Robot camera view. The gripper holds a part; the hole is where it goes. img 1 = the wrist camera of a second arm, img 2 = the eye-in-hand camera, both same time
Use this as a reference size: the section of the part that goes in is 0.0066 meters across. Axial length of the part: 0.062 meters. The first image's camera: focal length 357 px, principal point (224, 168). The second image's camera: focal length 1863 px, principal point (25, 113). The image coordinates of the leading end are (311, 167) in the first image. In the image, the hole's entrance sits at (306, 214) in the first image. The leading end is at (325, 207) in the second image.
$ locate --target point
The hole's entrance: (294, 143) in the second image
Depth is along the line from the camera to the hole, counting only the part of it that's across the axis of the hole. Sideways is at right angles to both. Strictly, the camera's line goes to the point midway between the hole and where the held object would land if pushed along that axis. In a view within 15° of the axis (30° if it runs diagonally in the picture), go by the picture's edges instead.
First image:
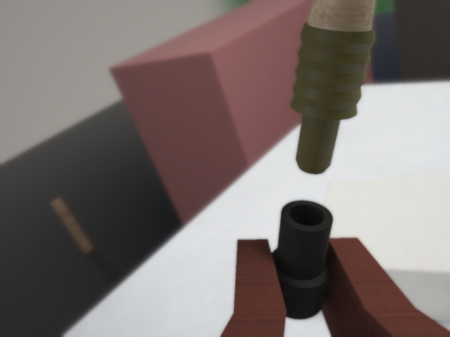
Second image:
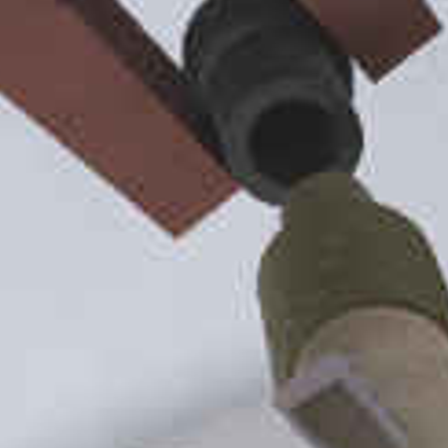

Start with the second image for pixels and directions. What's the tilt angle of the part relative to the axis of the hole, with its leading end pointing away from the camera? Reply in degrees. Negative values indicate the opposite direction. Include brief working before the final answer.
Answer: If it were straight, the part would be seen about 23° from end-on
It's seen about 24° from end-on
Its rear end leans 24 - 23 = 1° farther from the camera, so its leading end points closer to the camera
Answer: -1

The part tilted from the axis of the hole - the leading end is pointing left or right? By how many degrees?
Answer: Right, 2 degrees

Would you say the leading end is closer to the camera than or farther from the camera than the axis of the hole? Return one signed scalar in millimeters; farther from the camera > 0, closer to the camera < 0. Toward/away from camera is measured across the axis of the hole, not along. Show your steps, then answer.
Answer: The second image: leading end at (325, 207), hole at (294, 143)
The first image: leading end at (311, 167), hole at (306, 214)
Let g be the gap along the axis, d the offset away from the second image's camera, and s the offset to the right in the second image
s ≈ 0.4 mm
In the second image it looks 4.9 mm out along the axis: 0.36 g + 0.93 d = 4.9
In the first image it looks 8.9 mm out along the axis: 0.8 g + 0.6 d + 0.01 s = 8.9
Solving: g = 10.1 mm, d = 1.4 mm
Answer: 1.4

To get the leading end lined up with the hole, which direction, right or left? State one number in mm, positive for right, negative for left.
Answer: -0.4
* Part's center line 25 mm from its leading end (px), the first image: (338, 26)
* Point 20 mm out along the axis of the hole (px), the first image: (320, 121)
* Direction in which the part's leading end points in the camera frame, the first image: [-0.04, 0.86, 0.50]
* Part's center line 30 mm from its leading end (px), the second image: (390, 427)
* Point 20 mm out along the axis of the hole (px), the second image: (334, 248)
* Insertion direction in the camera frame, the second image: [0.01, -0.32, 0.95]
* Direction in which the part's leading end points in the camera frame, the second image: [0.04, -0.35, 0.94]
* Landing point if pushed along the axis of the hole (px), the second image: (305, 157)
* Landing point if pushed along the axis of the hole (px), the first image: (305, 210)
